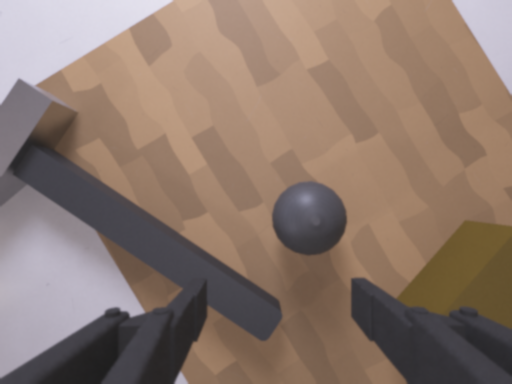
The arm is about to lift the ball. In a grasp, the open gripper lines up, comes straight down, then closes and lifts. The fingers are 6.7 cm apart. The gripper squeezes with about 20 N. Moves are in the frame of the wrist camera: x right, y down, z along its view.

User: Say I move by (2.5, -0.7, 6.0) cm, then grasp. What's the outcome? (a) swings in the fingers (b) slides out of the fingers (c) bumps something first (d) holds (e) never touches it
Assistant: b
